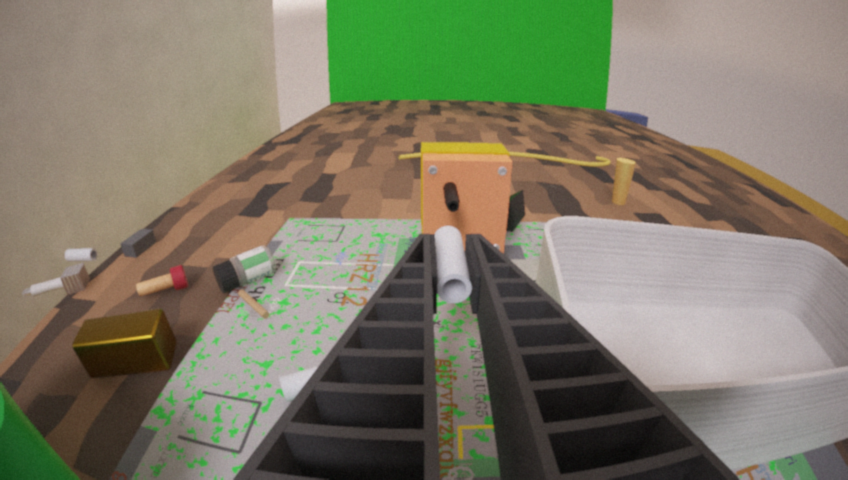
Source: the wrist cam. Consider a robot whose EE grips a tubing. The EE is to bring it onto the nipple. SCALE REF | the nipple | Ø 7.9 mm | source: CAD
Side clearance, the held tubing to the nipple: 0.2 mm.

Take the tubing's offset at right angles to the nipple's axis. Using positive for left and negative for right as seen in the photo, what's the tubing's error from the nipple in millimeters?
+4.6 mm
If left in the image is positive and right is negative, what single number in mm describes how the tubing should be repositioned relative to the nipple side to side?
-4.6 mm
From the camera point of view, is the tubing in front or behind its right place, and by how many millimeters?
Behind, 2.7 mm
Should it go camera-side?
Yes.
